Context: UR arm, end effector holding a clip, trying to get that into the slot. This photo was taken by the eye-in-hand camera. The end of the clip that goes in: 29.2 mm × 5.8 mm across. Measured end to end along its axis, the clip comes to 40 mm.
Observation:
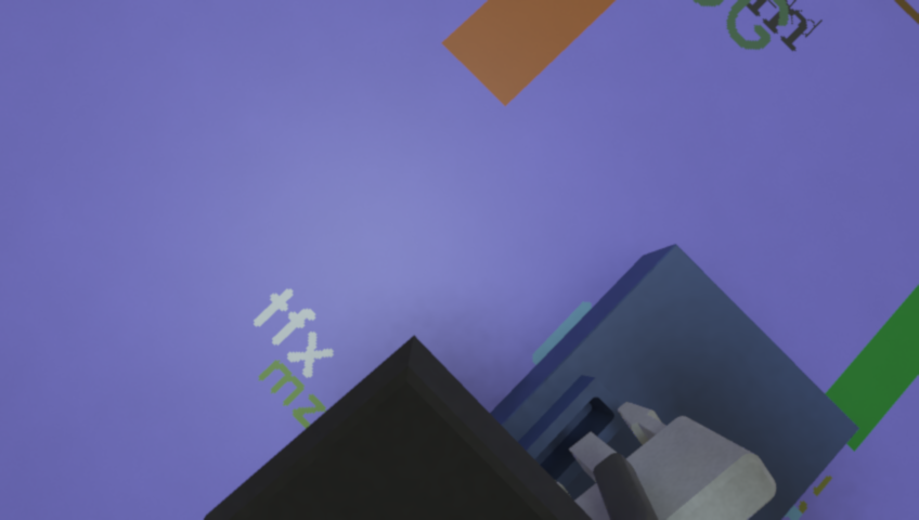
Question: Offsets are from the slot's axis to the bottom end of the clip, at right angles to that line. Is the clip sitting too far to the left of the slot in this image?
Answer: No
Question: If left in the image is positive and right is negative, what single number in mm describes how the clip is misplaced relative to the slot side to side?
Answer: -2 mm
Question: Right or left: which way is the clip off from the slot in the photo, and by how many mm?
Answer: Right, 2 mm
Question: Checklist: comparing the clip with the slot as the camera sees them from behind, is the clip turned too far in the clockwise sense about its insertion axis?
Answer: Yes
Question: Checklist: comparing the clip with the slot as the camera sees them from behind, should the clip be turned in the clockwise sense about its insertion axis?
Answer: No
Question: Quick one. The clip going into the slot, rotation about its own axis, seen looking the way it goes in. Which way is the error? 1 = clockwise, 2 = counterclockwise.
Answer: 1
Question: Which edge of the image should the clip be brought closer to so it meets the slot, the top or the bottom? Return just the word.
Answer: bottom
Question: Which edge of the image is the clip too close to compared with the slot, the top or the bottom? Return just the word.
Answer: top
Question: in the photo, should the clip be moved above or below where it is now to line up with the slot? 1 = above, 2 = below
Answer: 2
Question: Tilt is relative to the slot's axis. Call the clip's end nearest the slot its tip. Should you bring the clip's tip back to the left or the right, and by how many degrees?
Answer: The right, 6.0°
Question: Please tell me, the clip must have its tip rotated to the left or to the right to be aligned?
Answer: To the right.
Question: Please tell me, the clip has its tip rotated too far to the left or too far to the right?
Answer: Too far to the left.
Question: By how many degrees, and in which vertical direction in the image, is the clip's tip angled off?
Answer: 9.9° up
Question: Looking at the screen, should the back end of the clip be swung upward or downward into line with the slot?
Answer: upward
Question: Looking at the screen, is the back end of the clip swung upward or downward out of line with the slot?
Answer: downward
